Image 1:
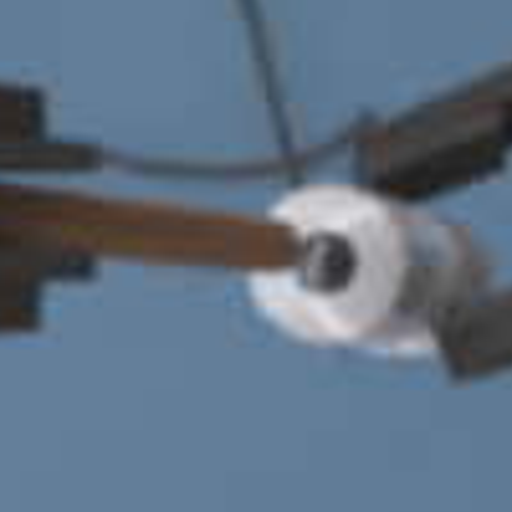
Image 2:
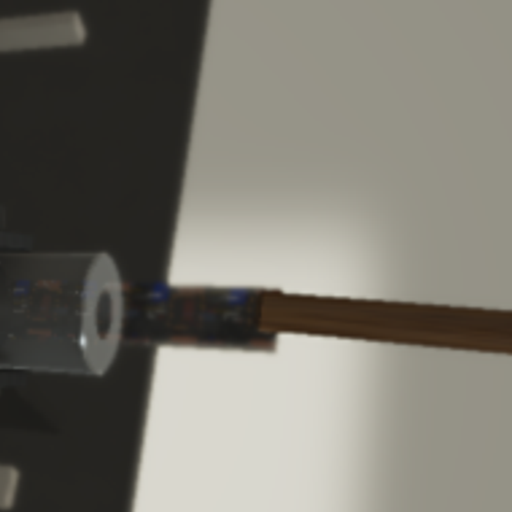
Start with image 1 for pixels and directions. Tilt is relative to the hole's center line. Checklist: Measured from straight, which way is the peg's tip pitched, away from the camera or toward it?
The tip is pitched 10° toward the camera.
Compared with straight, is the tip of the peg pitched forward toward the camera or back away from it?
The tip is pitched forward toward the camera.
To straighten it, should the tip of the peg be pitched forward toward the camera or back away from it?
The tip should be pitched back away from the camera.
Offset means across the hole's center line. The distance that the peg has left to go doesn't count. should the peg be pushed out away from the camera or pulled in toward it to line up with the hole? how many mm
pushed out away from the camera, 3.0 mm
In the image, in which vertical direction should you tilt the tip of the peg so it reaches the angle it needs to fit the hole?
Down
